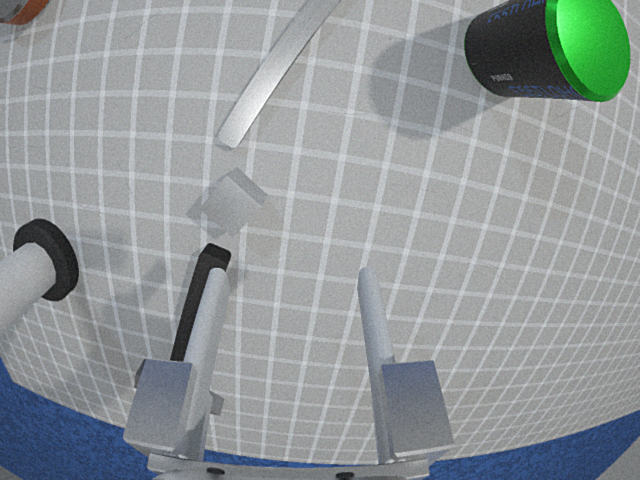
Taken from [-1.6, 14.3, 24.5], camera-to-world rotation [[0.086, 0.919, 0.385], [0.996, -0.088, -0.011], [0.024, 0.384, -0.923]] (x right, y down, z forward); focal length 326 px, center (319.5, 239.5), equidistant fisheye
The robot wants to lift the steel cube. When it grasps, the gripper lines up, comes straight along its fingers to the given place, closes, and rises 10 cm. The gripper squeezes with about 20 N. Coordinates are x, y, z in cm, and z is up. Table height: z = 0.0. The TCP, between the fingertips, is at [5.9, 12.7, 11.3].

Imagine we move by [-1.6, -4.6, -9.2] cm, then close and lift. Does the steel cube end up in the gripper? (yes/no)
yes

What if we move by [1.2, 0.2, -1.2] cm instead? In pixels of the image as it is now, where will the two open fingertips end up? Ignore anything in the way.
[242, 290] and [359, 288]

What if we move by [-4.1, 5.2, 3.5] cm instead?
[340, 209] and [508, 211]
